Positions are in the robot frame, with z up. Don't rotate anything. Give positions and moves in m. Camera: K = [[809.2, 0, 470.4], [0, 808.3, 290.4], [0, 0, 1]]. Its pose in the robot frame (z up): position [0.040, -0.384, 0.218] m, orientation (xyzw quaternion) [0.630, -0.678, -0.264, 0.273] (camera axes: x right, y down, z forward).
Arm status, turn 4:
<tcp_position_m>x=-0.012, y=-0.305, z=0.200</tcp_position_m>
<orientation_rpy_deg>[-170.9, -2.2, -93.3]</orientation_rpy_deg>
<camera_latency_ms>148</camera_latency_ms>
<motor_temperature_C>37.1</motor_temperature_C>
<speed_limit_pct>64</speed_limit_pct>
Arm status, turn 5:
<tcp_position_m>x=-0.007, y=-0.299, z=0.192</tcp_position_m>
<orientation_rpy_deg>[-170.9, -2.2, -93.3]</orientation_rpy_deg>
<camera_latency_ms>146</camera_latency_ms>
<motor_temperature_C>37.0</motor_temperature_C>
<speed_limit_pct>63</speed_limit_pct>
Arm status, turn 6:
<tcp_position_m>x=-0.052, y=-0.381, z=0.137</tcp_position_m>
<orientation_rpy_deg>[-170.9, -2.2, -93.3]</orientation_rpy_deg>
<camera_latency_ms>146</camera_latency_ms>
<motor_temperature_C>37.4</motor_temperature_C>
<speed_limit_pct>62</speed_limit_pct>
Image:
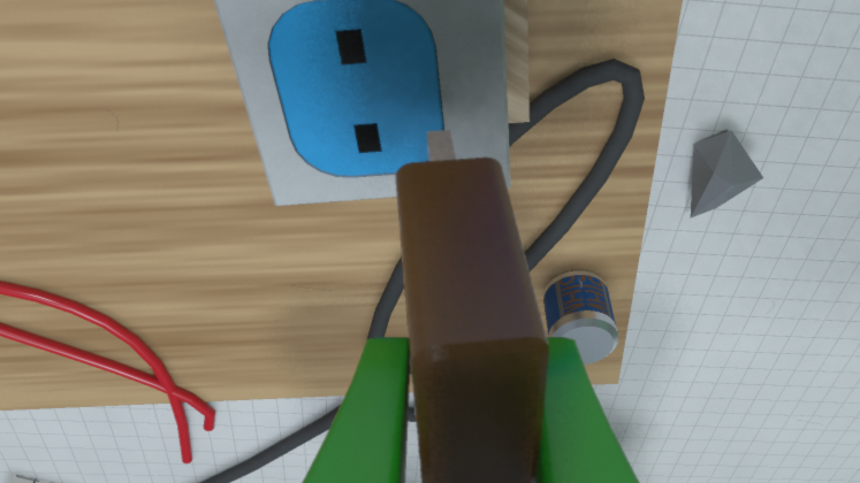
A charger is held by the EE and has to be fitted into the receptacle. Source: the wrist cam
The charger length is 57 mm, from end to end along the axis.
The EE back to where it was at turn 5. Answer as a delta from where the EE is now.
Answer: x=0.045, y=0.082, z=0.055
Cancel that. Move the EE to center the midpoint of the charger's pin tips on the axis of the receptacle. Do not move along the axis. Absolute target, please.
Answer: x=-0.051, y=-0.364, z=0.137
